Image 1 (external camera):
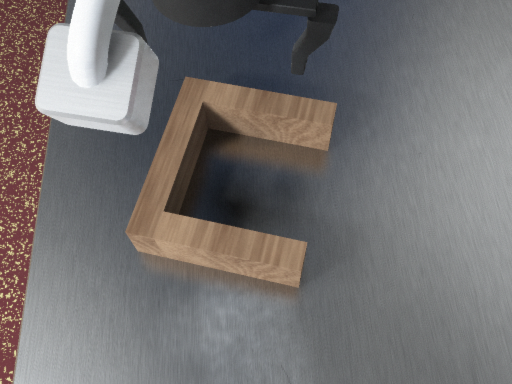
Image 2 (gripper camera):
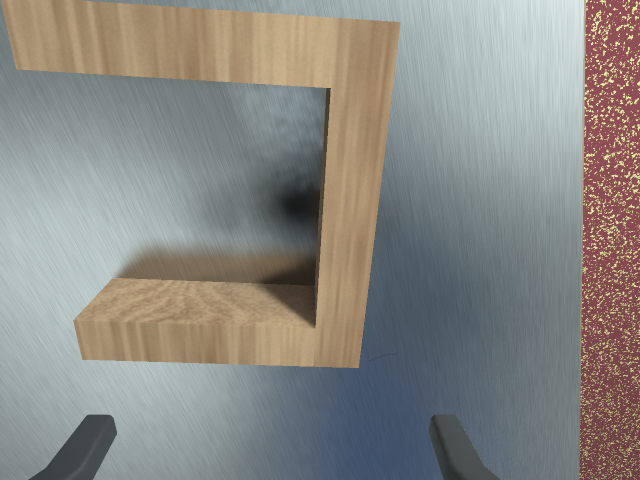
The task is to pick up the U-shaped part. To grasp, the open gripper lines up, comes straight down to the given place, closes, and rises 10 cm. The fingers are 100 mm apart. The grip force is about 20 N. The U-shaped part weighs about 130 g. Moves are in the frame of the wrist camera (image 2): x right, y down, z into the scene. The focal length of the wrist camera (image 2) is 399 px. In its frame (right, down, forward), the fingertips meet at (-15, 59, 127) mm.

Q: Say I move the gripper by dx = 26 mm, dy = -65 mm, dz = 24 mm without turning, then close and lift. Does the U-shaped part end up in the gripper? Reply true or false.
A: true

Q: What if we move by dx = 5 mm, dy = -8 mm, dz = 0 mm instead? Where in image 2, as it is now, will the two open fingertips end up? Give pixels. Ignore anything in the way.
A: (131, 401) and (445, 401)

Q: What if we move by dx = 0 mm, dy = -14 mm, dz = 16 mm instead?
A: (139, 365) and (417, 366)

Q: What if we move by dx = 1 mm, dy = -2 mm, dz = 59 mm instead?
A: (183, 362) and (397, 363)

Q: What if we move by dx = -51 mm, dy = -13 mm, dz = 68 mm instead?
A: (83, 332) and (288, 333)

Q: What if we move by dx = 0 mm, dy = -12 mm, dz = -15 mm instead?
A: (87, 408) and (444, 409)
